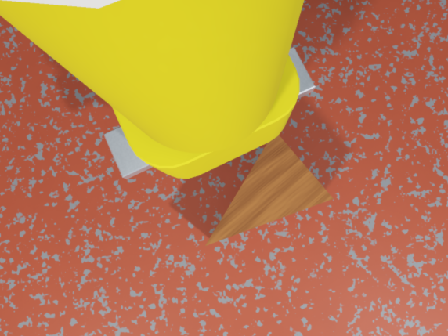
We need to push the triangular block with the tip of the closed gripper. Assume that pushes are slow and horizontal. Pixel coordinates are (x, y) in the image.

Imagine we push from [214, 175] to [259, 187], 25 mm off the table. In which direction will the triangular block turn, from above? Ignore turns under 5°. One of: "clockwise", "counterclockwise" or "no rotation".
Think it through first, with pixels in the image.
In the image, it goes mostly right.
The center of mass is at [268, 192].
The push's line passes through the center of mass.
Pushing right, through the center of mass, slides it with almost no turn.
Answer: no rotation
